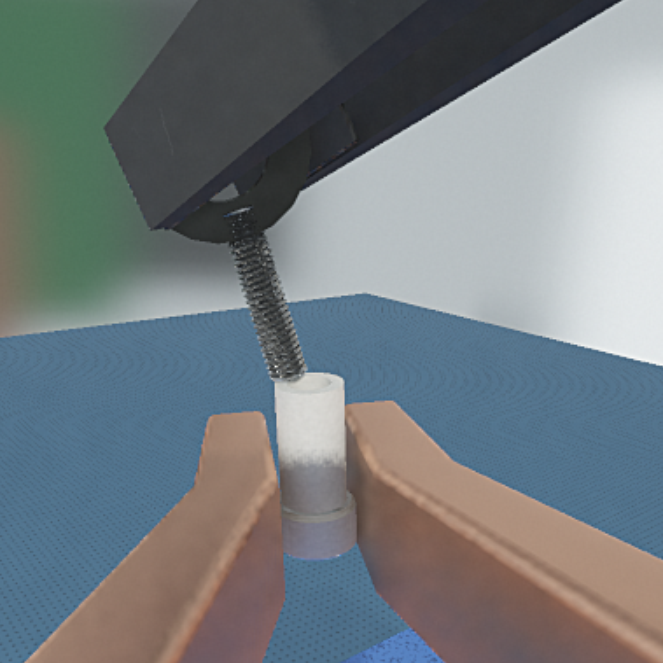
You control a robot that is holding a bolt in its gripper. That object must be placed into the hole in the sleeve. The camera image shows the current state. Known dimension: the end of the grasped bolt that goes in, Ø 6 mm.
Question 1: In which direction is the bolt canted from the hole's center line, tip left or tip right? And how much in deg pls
14 degrees right

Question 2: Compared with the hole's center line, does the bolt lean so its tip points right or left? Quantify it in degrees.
14 degrees right

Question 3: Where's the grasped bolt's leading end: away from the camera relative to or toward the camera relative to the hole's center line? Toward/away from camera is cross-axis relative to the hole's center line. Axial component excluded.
away

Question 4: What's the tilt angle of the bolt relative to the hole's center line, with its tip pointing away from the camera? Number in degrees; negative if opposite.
2

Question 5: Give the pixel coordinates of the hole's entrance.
[308, 382]

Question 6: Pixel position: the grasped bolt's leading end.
[288, 374]

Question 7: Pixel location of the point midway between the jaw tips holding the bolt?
[189, 176]

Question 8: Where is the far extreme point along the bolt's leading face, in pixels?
[288, 368]

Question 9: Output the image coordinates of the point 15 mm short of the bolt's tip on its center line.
[259, 280]

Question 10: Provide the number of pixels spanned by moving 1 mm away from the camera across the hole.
2.1

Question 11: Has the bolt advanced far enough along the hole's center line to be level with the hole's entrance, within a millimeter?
yes

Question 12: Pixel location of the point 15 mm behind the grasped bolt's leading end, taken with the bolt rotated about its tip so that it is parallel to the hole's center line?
[284, 275]

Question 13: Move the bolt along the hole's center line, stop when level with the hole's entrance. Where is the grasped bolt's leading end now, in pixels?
[289, 379]
